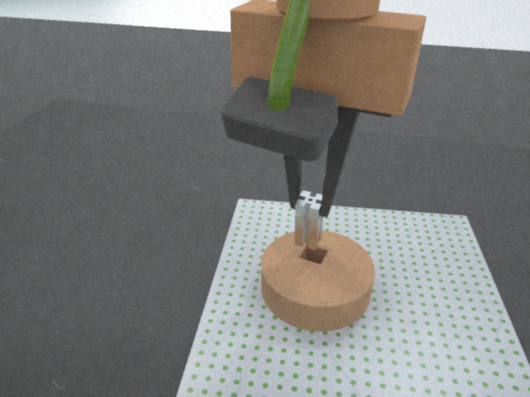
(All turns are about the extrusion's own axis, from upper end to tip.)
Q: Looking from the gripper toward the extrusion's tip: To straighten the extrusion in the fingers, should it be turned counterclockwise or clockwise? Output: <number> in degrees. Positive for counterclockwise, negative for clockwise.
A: -1
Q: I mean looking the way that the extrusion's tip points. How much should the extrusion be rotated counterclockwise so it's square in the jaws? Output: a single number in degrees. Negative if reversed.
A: -1
